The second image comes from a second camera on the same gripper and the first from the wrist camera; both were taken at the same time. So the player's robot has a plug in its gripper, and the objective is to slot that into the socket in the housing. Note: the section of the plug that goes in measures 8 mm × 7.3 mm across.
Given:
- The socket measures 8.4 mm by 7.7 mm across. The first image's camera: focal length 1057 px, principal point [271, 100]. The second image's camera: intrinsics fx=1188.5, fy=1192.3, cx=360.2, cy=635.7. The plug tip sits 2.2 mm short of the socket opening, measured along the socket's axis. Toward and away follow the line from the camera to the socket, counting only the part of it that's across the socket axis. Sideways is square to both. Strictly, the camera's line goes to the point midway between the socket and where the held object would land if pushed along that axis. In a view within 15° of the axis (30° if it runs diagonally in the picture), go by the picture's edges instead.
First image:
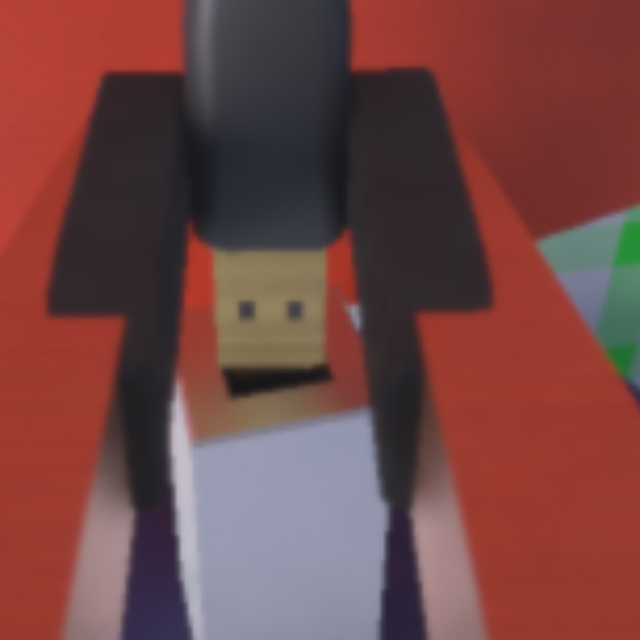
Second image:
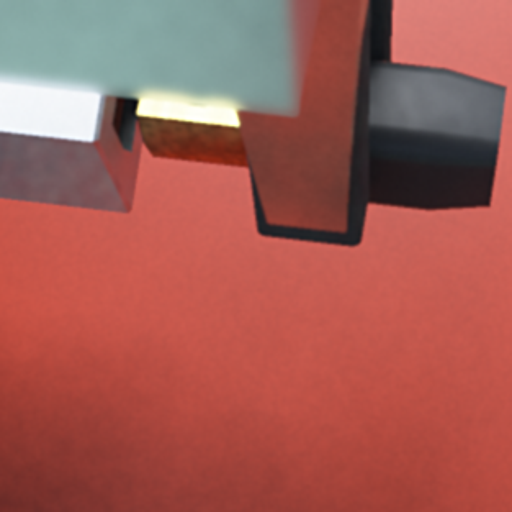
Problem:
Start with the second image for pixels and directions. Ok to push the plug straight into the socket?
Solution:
No. Twist the plug 13° anticlockwise, as seen from its rear end. Then slide it straight in.
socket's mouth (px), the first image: [271, 355]
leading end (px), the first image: [270, 334]
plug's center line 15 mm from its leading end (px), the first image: [268, 177]
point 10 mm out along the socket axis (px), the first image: [270, 257]
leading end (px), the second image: [149, 107]
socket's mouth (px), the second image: [127, 104]
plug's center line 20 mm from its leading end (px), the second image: [349, 130]
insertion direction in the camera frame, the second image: [-0.99, -0.13, 0.04]
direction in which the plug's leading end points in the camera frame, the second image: [-0.99, -0.13, 0.04]
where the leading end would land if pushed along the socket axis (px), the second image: [128, 105]
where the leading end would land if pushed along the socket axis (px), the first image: [270, 354]
